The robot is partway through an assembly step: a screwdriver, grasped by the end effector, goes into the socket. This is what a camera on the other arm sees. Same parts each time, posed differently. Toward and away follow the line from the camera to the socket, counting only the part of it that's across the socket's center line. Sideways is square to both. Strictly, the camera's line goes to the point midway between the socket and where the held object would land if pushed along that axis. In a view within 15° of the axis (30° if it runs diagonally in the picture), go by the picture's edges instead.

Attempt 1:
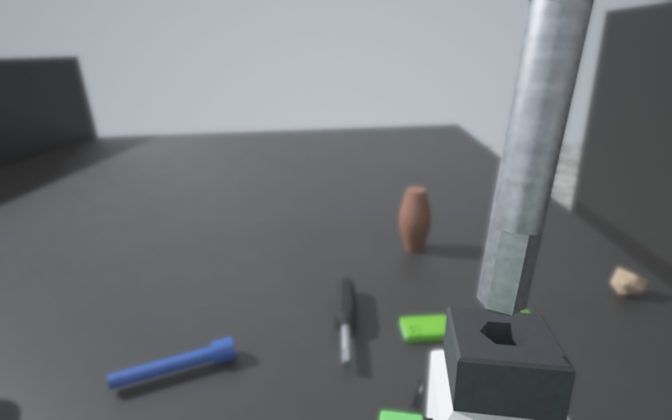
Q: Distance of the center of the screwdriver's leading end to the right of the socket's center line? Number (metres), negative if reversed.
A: -0.0008
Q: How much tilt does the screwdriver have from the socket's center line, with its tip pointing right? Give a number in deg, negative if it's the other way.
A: -3
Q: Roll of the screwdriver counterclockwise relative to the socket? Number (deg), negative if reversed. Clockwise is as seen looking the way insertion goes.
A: -16

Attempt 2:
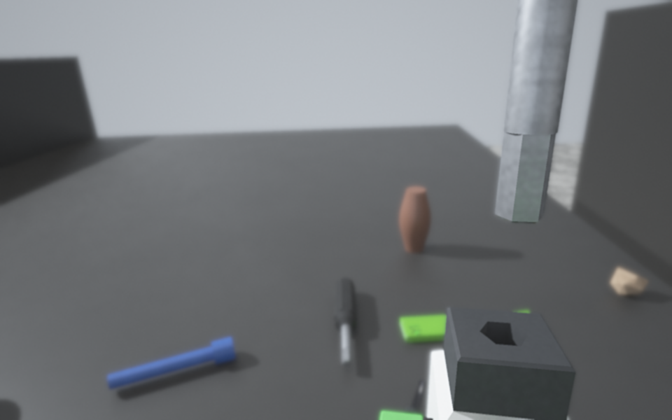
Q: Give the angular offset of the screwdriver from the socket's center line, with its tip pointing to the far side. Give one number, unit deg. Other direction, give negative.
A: 0
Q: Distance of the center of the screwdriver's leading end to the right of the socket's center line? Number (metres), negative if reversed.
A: 0.0000
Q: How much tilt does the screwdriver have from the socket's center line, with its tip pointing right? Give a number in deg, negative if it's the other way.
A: 0
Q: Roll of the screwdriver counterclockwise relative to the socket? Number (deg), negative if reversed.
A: 0

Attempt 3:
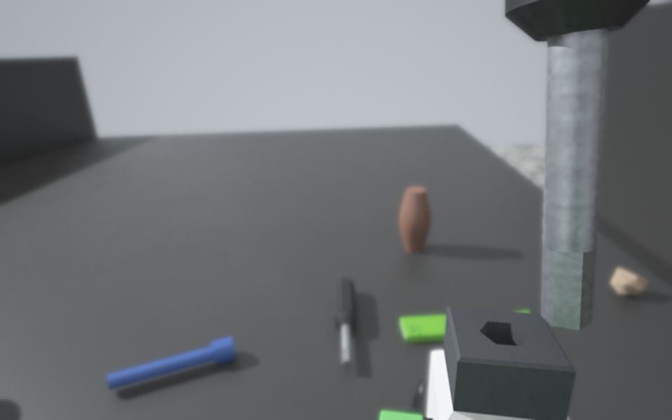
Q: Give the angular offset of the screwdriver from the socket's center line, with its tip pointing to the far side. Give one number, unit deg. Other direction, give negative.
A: -1
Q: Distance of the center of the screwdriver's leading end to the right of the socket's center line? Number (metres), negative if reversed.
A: 0.0066
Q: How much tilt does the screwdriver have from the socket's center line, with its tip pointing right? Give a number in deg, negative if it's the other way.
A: 6
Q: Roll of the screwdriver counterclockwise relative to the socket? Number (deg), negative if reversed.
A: -19

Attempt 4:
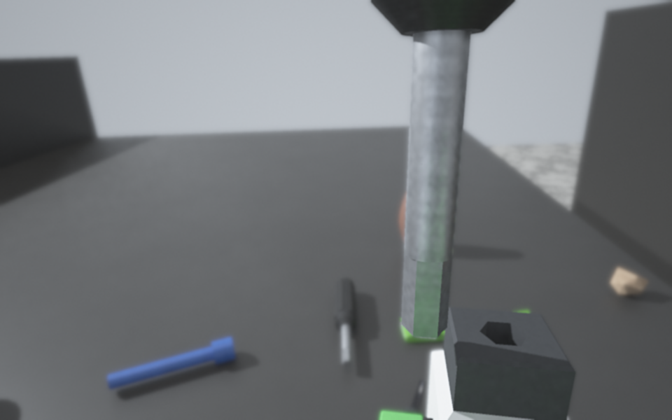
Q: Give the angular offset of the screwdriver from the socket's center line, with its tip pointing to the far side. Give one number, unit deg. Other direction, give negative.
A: 0
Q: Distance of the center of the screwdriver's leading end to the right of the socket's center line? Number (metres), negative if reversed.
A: -0.0095
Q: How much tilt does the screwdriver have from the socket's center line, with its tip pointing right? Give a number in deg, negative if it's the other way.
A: 0
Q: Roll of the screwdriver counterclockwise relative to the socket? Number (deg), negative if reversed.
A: 0
